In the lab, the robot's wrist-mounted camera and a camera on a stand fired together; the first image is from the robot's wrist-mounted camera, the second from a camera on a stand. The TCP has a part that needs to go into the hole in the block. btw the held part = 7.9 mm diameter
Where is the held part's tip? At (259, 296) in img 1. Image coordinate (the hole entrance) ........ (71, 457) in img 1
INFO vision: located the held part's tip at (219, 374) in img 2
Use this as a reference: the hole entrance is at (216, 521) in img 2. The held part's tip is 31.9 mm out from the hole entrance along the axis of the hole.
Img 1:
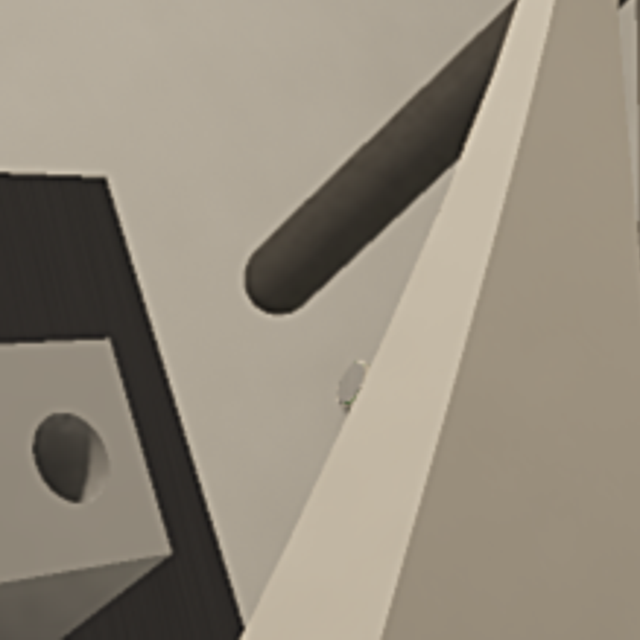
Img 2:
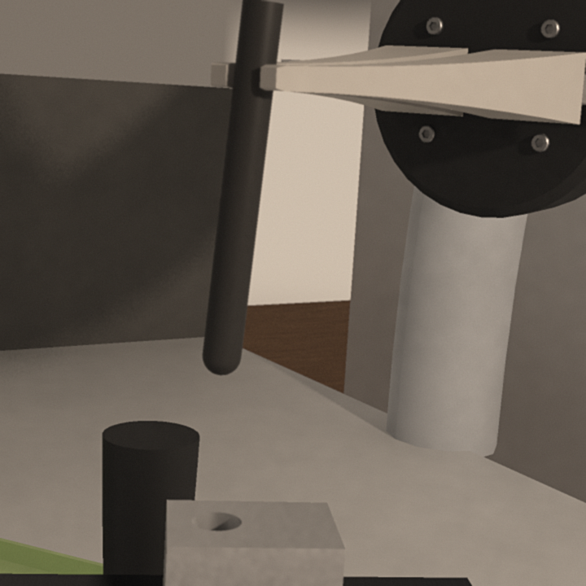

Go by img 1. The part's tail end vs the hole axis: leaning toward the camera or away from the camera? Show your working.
Leading end at (259, 296)
30 mm back along its center line: (432, 131)
If it were straight, that would be at (448, 141)
The difference has a component of 6.0 px toward the camera
At about 5.08 px/mm, that's 6.0 / 5.08 = 1.2 mm
Its tail end leans asin(1.2 / 30) = 2° that way, so its leading end points away from the camera
=> Toward

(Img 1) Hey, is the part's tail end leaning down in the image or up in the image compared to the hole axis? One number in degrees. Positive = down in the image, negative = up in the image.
-3

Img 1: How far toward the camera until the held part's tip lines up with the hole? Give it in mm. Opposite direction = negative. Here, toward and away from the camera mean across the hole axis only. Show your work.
Img 1: leading end at (259, 296), hole at (71, 457)
Img 2: leading end at (219, 374), hole at (216, 521)
Let g be the gap along the axis, d the offset away from img 1's camera, and s the offset downward in img 1
s ≈ -0.5 mm
In img 1 it looks 23.8 mm out along the axis: 0.72 g + 0.7 d = 23.8
In img 2 it looks 29.2 mm out along the axis: 0.93 g - 0.18 d + 0.32 s = 29.2
Solving: g = 31.8 mm, d = 1.3 mm
=> 1.3
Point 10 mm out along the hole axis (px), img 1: (127, 411)
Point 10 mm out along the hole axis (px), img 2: (219, 475)
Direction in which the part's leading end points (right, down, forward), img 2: [-0.13, 0.97, 0.20]
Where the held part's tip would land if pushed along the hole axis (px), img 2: (212, 523)
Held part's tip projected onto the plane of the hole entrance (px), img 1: (76, 447)
